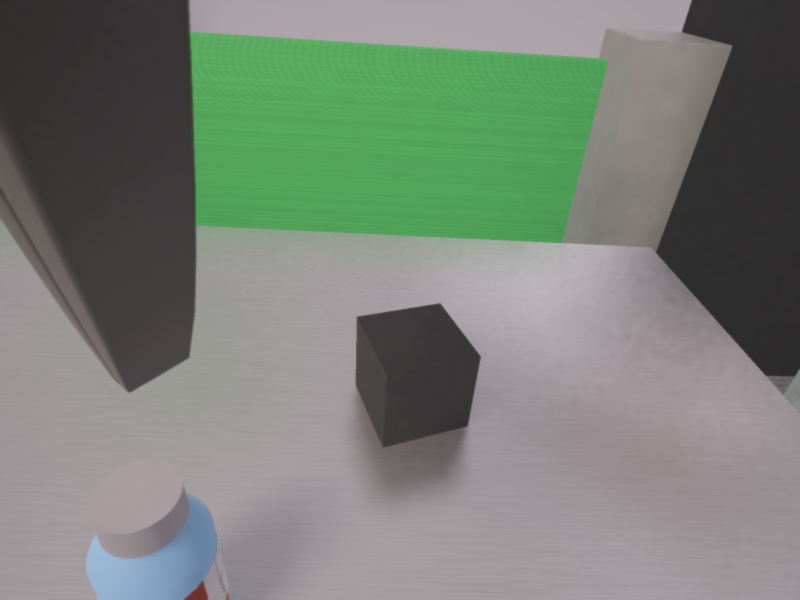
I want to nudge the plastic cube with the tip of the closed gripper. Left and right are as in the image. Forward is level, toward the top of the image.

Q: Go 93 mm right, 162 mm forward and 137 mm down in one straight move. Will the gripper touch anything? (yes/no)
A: yes
